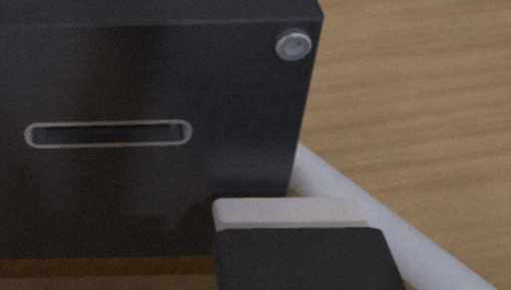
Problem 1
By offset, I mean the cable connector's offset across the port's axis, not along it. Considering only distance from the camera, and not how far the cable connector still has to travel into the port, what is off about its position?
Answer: It is too far from the camera
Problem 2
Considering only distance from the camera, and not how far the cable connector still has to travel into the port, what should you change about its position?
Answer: Move it closer to the camera
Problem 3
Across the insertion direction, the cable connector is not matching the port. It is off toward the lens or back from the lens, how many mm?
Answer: Back from the lens, 27.4 mm.
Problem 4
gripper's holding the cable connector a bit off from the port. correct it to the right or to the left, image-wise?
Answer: to the left
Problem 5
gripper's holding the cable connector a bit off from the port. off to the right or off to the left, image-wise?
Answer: to the right
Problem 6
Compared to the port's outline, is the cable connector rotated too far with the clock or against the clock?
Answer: with
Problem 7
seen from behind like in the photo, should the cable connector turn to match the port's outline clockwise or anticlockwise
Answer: anticlockwise
